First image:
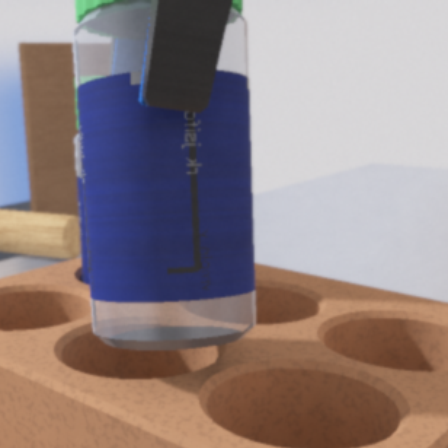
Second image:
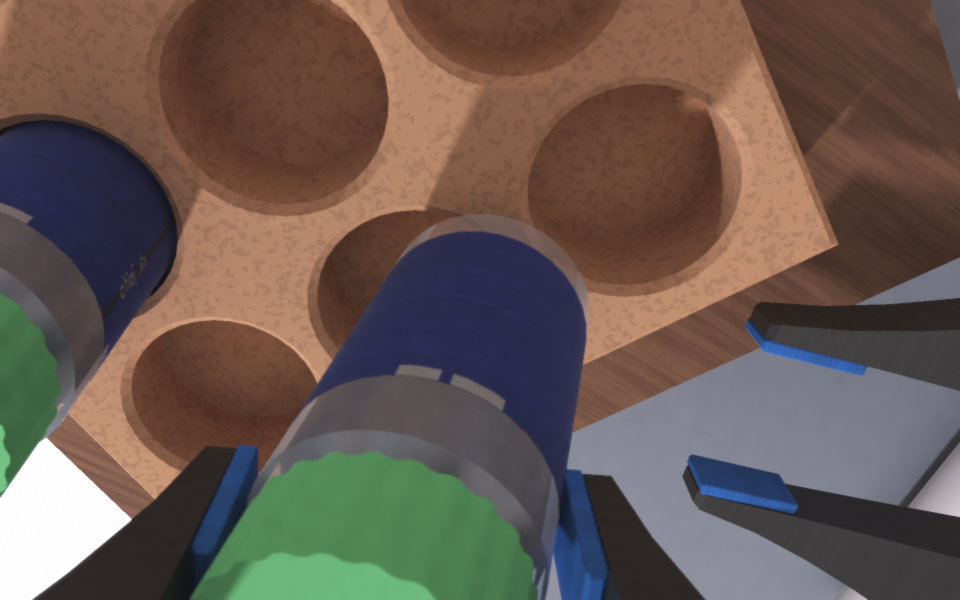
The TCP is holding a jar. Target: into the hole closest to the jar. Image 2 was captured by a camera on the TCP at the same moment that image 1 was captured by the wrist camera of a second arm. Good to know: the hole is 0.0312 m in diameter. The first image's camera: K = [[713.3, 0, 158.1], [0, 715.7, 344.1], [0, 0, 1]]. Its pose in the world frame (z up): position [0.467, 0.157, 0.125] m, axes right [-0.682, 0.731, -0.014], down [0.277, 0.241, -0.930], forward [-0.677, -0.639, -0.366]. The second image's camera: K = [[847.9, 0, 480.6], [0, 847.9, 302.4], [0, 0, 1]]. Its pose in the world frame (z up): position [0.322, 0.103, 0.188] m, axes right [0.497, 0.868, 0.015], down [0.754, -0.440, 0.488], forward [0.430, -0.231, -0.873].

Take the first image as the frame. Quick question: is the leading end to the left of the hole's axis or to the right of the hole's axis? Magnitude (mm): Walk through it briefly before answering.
Leading end at (174, 337), hole at (140, 344)
Gap along the axis ≈ 5.1 mm
Pushed straight in, it lands at (175, 362)
Its miss has a component of 34.6 px right
Scale that way ≈ 5.23 px/mm
Offset = 34.6 / 5.23 = 6.6 mm
=> 6.6 mm right
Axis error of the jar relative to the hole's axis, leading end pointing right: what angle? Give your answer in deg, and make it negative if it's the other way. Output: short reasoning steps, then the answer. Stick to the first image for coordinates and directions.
Leading end at (174, 337)
30 mm back along its center line: (166, 167)
If it were straight, that would be at (173, 168)
The difference has a component of 6.5 px left
At about 5.85 px/mm, that's 6.5 / 5.85 = 1.1 mm
Its back end leans asin(1.1 / 30) = 2° that way, so its leading end points right
=> 2
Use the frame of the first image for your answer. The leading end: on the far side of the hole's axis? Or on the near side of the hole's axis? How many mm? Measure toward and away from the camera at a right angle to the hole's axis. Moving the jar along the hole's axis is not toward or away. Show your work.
The first image: leading end at (174, 337), hole at (140, 344)
The second image: leading end at (490, 302), hole at (417, 306)
Let g be the gap along the axis, d the offset away from the first image's camera, and s the offset to the right in the first image
s ≈ 6.6 mm
In the first image it looks 1.1 mm out along the axis: 0.93 g + 0.37 d - 0.01 s = 1.1
In the second image it looks 10.6 mm across the axis (right is positive): -0.99 d + 0.17 s = 10.6
Solving: g = 5.1 mm, d = -9.6 mm
=> 9.6 mm to the near side
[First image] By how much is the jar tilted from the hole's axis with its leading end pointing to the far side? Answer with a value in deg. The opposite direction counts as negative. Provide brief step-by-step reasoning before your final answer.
If it were straight, the jar would be seen about 69° from end-on
It's seen about 80° from end-on
Its back end leans 80 - 69 = 11° to the far side, so its leading end points to the near side
=> -11
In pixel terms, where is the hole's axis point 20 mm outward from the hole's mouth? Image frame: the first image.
(137, 244)
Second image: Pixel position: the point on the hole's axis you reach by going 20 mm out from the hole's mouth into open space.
(409, 380)
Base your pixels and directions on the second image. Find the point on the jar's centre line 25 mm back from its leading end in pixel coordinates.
(454, 396)
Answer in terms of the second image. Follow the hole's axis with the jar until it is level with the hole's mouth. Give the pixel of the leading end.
(489, 286)
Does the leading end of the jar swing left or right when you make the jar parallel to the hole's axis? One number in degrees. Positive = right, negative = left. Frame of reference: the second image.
-12
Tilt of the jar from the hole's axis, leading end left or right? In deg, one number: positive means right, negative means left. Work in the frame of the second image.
12
